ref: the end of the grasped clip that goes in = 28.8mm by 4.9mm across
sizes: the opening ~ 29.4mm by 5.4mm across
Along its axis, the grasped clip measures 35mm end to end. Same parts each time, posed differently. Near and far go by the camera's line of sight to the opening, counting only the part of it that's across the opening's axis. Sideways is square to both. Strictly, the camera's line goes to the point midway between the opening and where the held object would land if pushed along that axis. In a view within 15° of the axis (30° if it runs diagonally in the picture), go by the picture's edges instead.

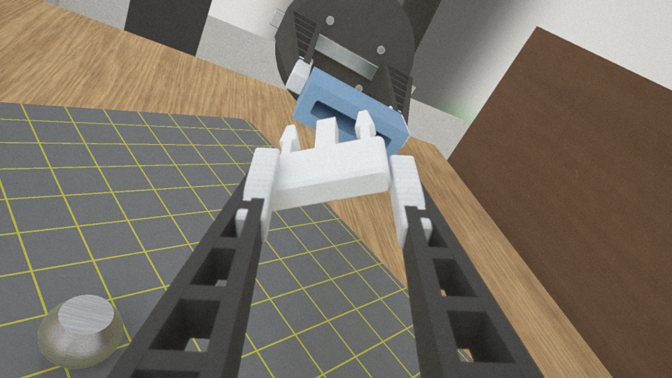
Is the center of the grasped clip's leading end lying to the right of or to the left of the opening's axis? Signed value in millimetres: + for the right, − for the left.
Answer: -8

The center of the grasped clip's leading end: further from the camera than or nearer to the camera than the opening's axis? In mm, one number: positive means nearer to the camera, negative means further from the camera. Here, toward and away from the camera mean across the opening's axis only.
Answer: +5

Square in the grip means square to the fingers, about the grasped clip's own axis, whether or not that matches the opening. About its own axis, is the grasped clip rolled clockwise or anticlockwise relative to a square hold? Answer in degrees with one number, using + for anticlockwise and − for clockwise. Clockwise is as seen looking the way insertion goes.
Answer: +16

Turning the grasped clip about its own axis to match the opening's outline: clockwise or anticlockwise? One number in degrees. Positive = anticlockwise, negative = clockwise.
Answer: -41

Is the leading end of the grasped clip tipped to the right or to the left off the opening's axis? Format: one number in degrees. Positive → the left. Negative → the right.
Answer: 0

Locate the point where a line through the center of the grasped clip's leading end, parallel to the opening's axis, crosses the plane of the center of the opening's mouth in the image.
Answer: [328, 114]

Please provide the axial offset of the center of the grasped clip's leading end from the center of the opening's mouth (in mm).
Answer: 11

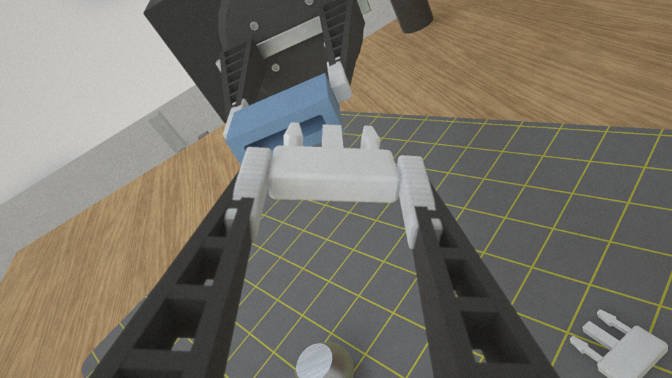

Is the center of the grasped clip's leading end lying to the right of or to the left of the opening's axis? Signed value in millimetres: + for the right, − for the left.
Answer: +15

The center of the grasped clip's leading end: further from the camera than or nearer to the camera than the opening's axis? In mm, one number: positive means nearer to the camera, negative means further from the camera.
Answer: +7

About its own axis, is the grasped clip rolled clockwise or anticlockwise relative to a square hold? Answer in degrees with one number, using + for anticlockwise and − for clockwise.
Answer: 0

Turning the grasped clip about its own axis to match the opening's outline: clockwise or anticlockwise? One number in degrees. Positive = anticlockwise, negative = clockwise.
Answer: +26

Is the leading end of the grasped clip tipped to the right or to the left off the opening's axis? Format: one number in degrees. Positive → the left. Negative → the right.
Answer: -2

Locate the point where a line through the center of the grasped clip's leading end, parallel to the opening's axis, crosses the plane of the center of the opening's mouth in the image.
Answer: [329, 118]

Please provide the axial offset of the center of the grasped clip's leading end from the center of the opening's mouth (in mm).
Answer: 9

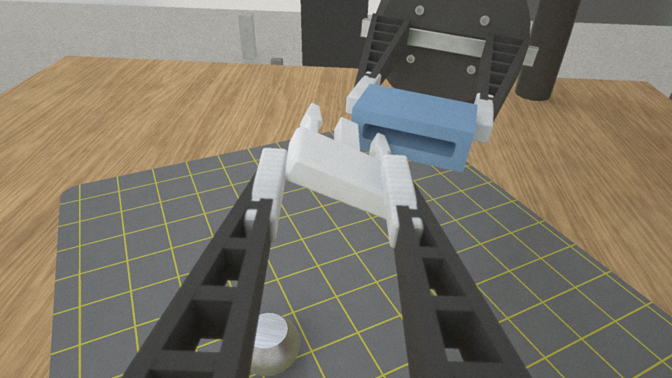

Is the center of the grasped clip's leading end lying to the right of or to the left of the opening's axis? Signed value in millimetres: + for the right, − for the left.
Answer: -19

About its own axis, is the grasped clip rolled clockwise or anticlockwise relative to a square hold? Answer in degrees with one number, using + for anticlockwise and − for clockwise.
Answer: -23

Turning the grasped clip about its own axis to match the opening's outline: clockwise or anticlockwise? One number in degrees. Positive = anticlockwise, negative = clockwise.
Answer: +22

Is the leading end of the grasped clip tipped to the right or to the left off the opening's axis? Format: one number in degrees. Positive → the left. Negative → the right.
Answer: +17

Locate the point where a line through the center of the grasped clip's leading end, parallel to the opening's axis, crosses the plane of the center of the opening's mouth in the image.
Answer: [349, 120]

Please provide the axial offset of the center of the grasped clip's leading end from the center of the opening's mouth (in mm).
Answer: 4

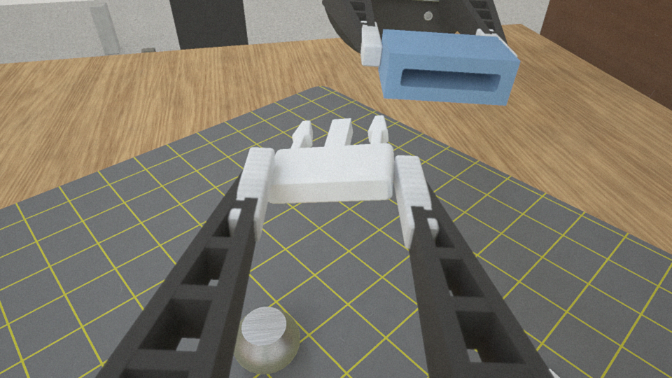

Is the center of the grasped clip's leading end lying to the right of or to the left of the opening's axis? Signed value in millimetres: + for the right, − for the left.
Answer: -34

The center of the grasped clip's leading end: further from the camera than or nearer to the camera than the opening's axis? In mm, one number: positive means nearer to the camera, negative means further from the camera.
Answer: -4

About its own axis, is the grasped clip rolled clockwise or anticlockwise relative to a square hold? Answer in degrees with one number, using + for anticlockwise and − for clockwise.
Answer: +12

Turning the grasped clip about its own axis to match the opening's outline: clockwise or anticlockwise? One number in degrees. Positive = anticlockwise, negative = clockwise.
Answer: -12

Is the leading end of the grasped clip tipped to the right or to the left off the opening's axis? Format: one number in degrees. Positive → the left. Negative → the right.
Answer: -8

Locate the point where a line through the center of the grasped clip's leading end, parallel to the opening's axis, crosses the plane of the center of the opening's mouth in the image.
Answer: [343, 122]

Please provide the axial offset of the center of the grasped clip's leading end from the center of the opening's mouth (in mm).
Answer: 2

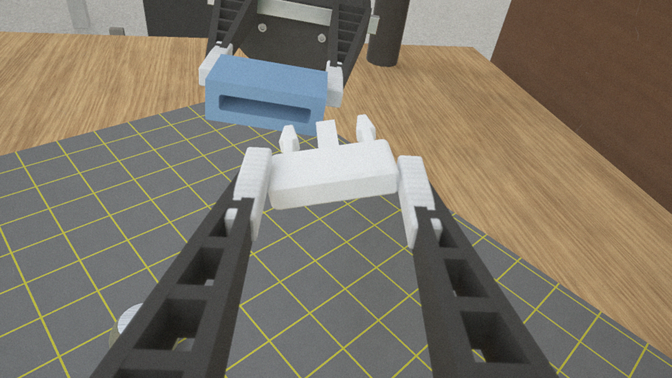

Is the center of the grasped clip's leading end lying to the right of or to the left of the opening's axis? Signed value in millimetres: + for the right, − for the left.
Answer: +20

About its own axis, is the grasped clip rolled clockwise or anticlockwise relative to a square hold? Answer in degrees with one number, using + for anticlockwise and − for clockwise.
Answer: +10

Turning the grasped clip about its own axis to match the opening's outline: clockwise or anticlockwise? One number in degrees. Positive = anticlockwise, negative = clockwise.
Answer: -17

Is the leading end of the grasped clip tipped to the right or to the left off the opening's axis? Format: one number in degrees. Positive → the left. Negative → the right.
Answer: +4

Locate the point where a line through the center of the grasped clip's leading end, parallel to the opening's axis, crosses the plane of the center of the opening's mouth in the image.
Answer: [326, 117]

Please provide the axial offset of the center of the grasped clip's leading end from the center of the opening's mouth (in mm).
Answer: 6

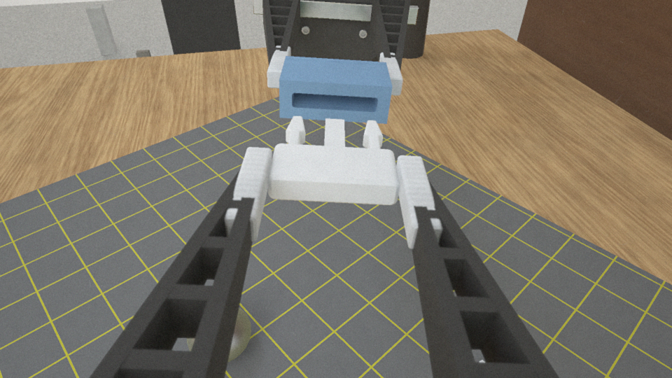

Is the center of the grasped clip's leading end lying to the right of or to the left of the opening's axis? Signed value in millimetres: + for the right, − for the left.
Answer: 0

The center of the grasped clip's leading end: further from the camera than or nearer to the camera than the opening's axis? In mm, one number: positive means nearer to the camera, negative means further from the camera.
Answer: 0

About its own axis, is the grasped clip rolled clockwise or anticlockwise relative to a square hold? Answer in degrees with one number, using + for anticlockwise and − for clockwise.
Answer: 0

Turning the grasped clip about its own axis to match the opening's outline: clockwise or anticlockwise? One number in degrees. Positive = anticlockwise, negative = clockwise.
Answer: 0

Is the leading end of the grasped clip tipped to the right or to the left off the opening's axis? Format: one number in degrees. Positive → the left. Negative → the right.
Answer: 0

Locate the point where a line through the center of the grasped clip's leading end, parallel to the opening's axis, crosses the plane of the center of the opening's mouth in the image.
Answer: [334, 102]

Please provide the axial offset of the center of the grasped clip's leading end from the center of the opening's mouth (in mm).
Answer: 16

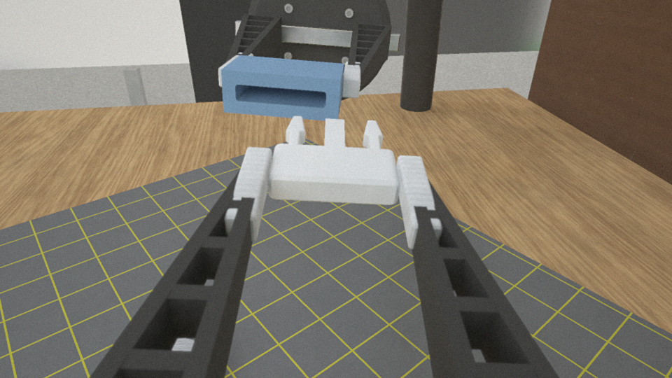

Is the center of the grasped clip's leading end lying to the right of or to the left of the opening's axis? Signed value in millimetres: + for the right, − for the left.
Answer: +19

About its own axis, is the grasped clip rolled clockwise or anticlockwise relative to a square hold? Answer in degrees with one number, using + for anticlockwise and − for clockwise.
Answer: 0

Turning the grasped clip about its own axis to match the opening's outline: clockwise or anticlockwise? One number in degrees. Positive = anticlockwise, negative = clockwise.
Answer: 0

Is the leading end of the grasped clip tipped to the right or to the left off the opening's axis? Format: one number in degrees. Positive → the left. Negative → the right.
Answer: +6

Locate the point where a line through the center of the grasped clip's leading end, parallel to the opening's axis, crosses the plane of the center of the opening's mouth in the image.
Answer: [335, 117]

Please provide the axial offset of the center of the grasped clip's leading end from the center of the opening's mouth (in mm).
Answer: 7

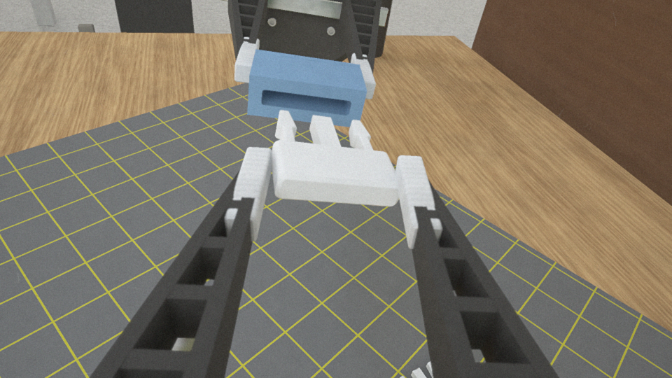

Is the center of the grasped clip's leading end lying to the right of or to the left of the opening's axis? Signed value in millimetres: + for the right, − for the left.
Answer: +4

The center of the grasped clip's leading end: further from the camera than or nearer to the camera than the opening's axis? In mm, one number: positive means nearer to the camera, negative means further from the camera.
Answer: -1

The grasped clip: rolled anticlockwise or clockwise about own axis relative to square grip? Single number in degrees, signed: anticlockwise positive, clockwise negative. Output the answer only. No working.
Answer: -11

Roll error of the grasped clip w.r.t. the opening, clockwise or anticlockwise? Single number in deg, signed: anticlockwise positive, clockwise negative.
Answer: -4

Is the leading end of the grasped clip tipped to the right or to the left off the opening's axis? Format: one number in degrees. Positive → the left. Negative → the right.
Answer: +7

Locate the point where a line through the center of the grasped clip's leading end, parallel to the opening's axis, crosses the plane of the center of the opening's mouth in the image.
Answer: [318, 105]

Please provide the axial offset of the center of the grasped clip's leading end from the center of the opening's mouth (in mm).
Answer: 11
